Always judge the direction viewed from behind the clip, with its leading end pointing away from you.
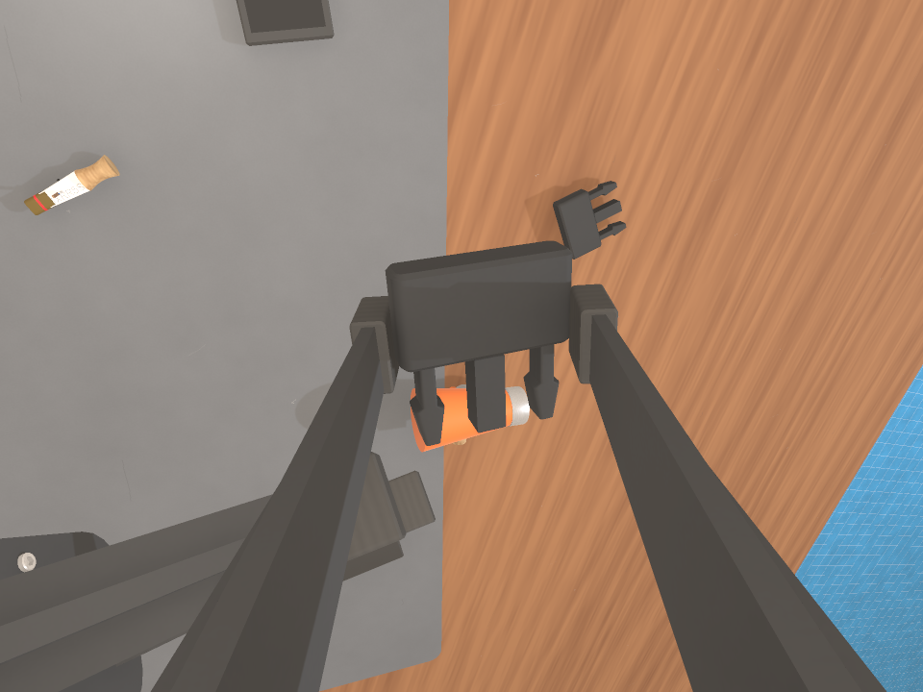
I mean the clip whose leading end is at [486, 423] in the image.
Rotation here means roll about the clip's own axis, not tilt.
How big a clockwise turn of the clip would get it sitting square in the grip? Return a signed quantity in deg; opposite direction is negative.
19
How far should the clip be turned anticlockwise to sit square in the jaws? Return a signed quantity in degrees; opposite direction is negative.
-19
